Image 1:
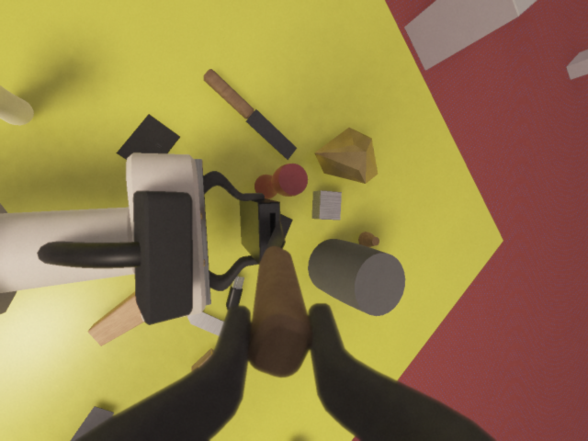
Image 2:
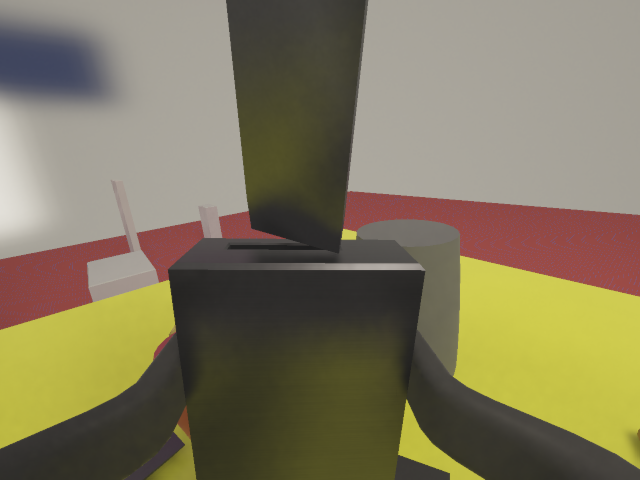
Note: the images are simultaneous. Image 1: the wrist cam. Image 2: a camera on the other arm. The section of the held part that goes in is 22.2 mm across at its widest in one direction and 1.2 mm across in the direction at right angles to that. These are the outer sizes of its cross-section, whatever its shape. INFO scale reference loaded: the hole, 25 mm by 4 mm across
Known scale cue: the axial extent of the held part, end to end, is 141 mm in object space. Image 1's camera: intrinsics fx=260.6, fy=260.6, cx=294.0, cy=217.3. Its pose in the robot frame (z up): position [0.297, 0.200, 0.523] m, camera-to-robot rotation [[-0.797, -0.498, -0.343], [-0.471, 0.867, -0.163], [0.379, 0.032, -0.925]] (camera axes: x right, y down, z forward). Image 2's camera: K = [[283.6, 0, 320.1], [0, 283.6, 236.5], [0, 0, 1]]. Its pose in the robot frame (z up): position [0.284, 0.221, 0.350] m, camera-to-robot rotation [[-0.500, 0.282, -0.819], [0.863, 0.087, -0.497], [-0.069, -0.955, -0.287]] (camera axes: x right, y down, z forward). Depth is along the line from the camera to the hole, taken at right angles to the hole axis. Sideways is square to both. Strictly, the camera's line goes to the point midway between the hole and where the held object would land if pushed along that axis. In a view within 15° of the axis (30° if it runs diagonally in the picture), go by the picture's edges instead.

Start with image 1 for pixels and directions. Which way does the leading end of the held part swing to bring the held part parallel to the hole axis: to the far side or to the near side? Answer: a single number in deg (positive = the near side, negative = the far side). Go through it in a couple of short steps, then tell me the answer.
Leading end at (273, 232)
50 mm back along its center line: (274, 249)
If it were straight, that would be at (298, 247)
The difference has a component of 18.5 px to the near side
At about 1.55 px/mm, that's 18.5 / 1.55 = 11.9 mm
Its rear end leans asin(11.9 / 50) = 14° that way, so its leading end points to the far side
Answer: 14
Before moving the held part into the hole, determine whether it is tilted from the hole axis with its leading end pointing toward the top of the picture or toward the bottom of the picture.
Up
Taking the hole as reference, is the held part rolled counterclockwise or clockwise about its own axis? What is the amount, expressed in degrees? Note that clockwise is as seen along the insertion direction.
Clockwise, 26°
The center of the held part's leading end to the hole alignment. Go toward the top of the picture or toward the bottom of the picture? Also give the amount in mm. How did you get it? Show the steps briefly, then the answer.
Leading end at (273, 232), hole at (273, 229)
Gap along the axis ≈ 1.6 mm
Pushed straight in, it lands at (272, 231)
Its miss has a component of 2.4 px toward the bottom of the picture
Scale that way ≈ 1.3 px/mm
Offset = 2.4 / 1.3 = 1.8 mm
Answer: Up, 1.8 mm
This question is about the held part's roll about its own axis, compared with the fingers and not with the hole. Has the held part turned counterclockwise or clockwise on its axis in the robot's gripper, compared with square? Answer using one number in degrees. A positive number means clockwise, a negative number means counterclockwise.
25
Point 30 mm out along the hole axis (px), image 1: (286, 236)
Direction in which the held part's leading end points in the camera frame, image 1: [-0.09, -0.15, 0.99]
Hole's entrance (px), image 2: (284, 246)
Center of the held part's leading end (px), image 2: (293, 239)
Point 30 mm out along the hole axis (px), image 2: (283, 101)
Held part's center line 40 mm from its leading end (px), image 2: (292, 14)
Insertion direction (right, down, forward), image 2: [-0.03, 0.96, 0.29]
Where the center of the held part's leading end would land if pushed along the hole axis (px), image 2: (293, 246)
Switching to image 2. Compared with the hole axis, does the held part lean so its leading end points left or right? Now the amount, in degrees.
Right, 1°
